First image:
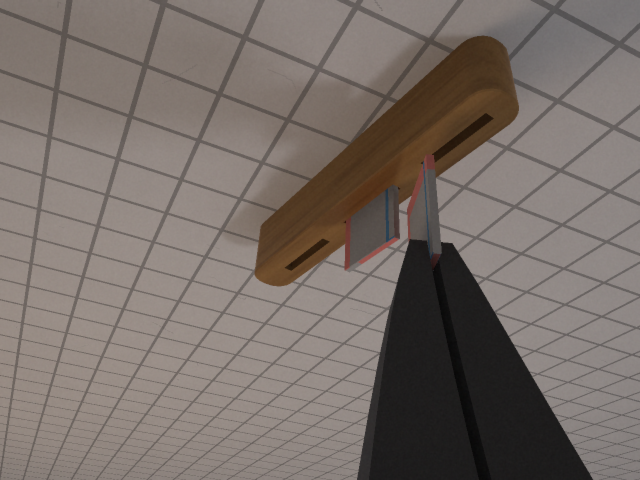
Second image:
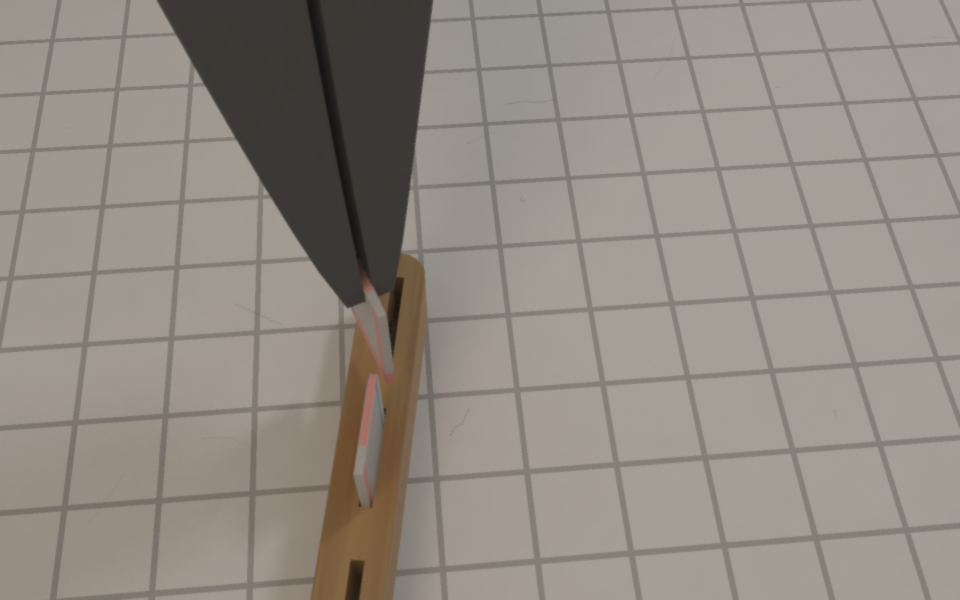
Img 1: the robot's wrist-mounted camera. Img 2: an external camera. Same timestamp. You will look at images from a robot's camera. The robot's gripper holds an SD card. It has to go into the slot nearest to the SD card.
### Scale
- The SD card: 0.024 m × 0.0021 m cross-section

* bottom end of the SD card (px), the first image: [419, 183]
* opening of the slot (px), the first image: [455, 141]
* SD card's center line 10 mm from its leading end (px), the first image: [421, 210]
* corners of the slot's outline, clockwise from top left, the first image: [420, 163], [485, 112], [494, 118], [428, 167]
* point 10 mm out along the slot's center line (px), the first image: [458, 168]
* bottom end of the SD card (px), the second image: [371, 343]
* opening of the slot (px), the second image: [392, 318]
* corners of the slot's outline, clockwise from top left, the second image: [392, 276], [404, 277], [392, 363], [379, 362]
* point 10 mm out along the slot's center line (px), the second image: [389, 298]
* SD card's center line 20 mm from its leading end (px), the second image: [364, 300]
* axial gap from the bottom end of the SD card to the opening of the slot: 8.7 mm
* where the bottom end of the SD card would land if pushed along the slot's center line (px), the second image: [374, 359]
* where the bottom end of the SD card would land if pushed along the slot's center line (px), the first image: [418, 160]
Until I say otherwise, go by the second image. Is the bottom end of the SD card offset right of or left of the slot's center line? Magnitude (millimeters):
5.8 mm left
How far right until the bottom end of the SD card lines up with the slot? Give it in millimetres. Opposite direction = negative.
+5.8
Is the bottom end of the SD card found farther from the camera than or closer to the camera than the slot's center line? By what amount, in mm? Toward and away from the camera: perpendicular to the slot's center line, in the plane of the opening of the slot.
10.9 mm closer
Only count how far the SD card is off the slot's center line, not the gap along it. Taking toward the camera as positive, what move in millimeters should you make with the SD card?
-10.9 mm
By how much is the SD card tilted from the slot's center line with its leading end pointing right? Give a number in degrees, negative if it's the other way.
0
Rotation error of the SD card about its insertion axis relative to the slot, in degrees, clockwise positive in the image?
-30
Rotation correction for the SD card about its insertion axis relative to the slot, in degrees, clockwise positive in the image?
+30
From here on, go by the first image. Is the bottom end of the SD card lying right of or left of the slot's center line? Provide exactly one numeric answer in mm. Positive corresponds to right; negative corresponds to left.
-10.8
